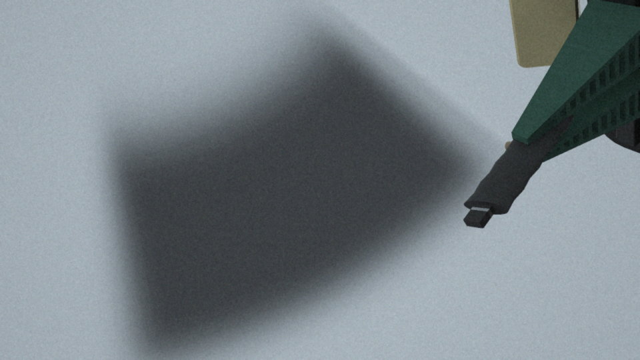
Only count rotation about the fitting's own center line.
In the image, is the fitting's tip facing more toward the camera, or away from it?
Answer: Toward
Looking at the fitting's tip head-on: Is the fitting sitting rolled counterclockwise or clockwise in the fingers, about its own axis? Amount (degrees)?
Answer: 18° counterclockwise
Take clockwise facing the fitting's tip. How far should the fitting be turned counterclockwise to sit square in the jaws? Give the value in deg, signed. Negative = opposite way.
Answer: -18
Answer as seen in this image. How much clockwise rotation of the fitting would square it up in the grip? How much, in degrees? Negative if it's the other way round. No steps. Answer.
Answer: 18
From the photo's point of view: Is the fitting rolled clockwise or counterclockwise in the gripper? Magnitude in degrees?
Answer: 18° counterclockwise
